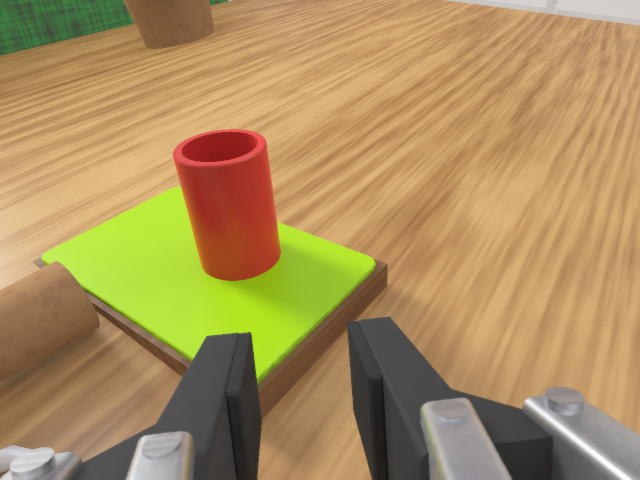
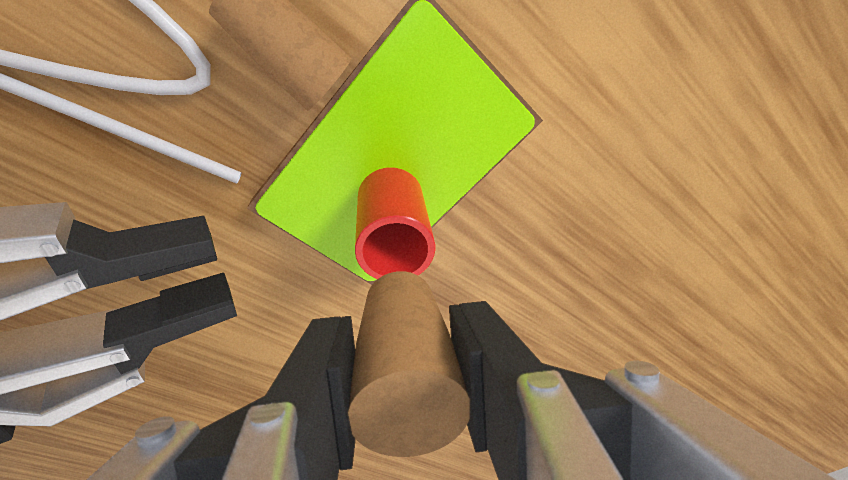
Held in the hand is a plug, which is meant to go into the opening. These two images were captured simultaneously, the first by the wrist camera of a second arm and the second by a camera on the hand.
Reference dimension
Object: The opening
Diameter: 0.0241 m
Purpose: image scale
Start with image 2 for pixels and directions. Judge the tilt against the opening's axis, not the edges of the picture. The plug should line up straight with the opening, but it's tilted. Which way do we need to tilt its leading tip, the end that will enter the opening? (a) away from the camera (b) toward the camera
b
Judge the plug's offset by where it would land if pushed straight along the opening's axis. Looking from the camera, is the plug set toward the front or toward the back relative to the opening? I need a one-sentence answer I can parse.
It is set toward the front.
